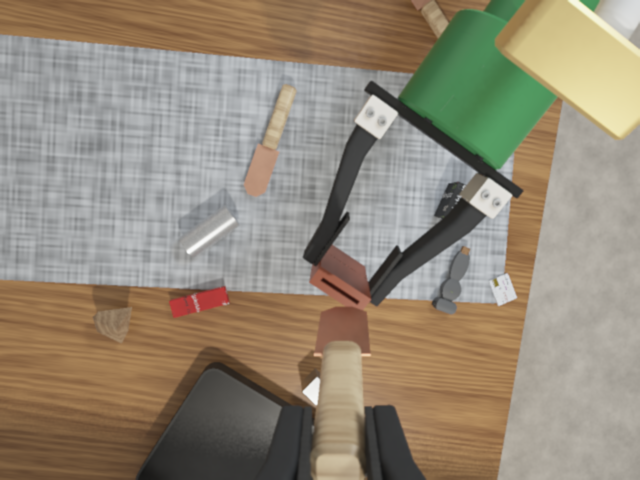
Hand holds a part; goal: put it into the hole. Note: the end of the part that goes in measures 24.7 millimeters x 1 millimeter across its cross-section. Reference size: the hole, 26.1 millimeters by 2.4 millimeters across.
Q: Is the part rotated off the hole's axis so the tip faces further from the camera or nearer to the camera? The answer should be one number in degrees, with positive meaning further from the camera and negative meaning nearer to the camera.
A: +1
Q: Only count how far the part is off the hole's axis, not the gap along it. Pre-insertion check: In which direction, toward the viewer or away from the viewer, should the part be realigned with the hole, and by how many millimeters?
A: Toward the viewer, 3 mm
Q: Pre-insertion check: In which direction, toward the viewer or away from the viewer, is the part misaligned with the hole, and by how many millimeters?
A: Away from the viewer, 3 mm
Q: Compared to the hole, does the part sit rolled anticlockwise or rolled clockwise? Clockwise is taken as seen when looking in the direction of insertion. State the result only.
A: Anticlockwise
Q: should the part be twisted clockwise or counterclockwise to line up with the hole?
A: clockwise
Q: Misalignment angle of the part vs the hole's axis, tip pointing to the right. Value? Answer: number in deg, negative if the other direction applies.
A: +2
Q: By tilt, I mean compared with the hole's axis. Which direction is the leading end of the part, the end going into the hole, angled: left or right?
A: right
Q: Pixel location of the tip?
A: (344, 307)
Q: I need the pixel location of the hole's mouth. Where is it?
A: (340, 291)
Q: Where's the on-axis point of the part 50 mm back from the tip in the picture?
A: (342, 349)
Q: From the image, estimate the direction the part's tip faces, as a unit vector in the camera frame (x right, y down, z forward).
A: [0.07, -0.24, 0.97]
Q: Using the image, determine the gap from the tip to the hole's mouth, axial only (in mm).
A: 16 mm
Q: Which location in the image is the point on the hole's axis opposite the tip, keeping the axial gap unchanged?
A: (340, 301)
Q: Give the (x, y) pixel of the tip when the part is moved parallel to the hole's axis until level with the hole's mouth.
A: (343, 296)
